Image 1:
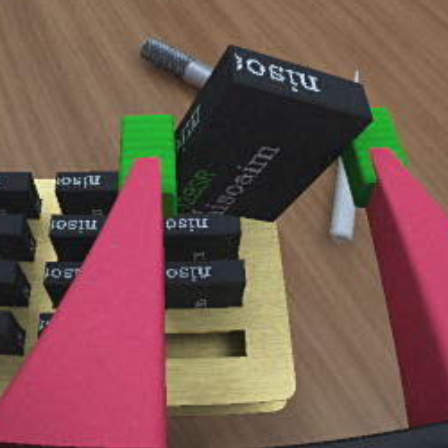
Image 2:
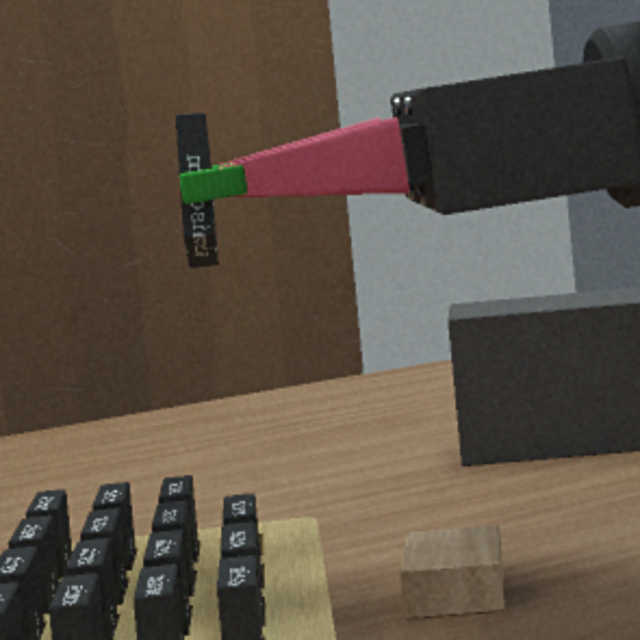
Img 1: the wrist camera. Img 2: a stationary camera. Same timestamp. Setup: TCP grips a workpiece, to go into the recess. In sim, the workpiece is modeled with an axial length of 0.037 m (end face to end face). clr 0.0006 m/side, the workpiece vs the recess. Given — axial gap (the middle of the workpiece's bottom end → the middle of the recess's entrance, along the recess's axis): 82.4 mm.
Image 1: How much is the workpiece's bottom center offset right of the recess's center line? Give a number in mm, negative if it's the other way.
-0.7
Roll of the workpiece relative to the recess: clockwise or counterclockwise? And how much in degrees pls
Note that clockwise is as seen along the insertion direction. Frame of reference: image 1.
1° counterclockwise
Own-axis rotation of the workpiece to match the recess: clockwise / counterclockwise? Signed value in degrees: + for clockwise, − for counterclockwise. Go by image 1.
1
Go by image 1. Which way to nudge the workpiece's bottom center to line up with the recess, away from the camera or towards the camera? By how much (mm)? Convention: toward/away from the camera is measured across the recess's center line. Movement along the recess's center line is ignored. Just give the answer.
4.5 mm towards
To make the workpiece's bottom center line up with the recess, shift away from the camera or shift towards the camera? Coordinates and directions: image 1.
Towards
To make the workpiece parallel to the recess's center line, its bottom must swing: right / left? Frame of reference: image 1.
Right
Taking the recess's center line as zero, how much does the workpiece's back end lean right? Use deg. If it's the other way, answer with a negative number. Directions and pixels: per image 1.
22
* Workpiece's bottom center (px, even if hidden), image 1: (212, 196)
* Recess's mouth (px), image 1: (202, 344)
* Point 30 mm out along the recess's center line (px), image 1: (206, 311)
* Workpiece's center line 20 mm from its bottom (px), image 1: (259, 140)
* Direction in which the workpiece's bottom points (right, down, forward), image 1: [-0.36, 0.64, 0.68]
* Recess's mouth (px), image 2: (246, 545)
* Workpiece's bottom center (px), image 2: (201, 252)
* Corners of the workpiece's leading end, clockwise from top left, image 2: (185, 238), (212, 236), (216, 265), (191, 268)
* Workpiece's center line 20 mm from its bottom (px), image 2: (196, 185)
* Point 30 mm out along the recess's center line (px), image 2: (236, 438)
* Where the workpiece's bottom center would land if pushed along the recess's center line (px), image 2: (229, 548)
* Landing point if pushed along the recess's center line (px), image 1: (201, 331)
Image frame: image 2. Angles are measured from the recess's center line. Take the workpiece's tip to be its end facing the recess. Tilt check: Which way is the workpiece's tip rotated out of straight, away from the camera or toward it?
The tip is rotated 22° toward the camera.
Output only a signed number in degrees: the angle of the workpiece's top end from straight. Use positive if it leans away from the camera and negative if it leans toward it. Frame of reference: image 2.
22
